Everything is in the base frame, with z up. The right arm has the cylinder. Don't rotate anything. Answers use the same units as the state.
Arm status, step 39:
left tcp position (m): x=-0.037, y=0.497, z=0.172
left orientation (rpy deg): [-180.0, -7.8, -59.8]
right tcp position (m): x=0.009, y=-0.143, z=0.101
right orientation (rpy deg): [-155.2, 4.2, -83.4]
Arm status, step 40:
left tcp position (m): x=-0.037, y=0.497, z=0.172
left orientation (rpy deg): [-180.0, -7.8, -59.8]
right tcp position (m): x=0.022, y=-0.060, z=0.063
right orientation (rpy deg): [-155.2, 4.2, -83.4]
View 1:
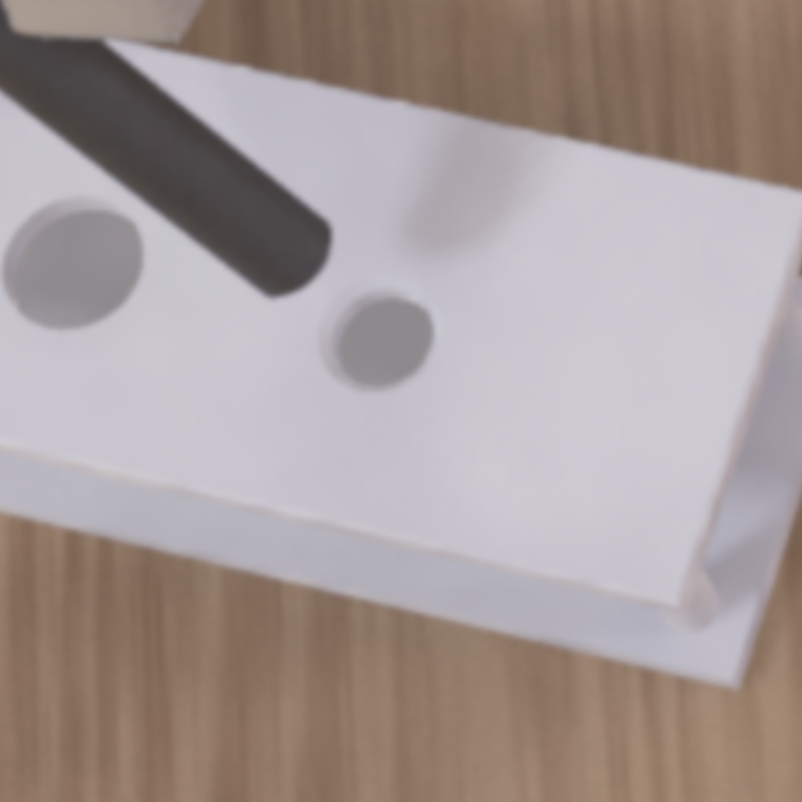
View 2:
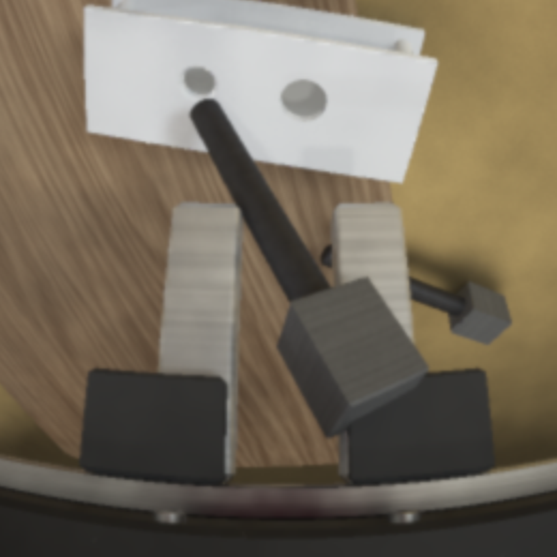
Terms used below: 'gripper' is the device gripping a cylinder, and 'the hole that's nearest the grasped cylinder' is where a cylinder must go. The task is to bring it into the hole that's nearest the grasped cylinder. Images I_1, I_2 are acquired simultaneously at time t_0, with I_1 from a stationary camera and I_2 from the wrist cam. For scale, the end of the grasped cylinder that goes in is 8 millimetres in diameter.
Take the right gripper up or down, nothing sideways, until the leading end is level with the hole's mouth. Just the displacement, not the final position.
x=0.000, y=0.000, z=-0.010
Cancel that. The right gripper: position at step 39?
x=0.009, y=-0.143, z=0.101
